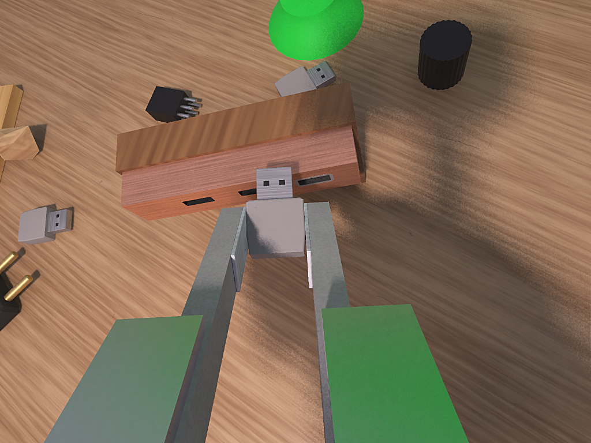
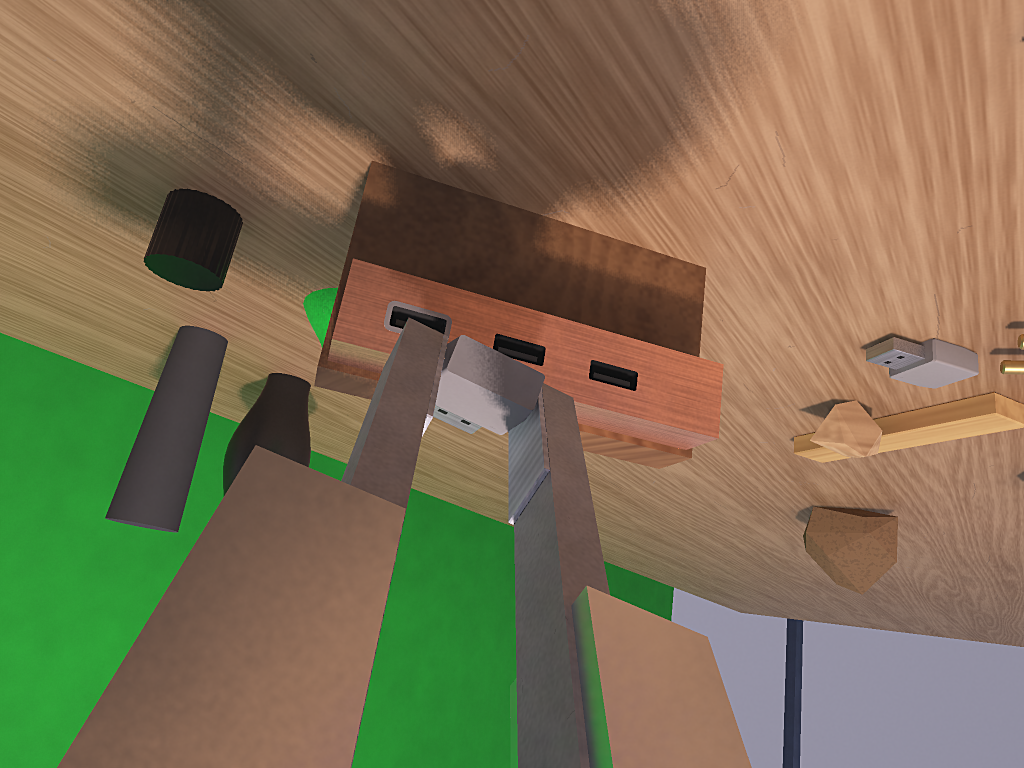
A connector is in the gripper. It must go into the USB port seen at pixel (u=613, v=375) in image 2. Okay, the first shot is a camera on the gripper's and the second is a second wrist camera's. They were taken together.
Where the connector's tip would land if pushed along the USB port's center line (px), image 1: (273, 163)
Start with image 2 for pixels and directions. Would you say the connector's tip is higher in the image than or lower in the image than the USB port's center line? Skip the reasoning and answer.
Lower
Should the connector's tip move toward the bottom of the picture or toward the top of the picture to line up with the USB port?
Up
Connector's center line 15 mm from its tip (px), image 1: (275, 211)
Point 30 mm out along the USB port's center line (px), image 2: (679, 332)
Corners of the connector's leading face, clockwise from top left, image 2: (429, 393), (478, 416), (471, 434), (421, 411)
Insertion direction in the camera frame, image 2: [-0.30, 0.26, 0.92]
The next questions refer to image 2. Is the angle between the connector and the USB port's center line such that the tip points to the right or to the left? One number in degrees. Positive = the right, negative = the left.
-3
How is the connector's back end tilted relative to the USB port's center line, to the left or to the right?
Right
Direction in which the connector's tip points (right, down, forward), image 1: [-0.05, -0.96, 0.28]
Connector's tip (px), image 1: (274, 169)
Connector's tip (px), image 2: (450, 414)
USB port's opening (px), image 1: (198, 201)
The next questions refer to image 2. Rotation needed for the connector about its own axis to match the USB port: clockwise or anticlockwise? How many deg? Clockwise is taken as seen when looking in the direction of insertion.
11° anticlockwise
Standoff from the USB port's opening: 2.3 mm
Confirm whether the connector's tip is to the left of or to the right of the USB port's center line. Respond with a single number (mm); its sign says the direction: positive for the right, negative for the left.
-40.2
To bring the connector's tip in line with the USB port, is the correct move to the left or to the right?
Right
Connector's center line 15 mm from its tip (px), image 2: (471, 395)
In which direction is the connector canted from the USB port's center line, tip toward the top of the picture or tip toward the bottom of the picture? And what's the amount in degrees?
1° down
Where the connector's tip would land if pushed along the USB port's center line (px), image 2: (448, 416)
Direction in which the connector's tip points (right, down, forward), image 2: [-0.35, 0.28, 0.90]
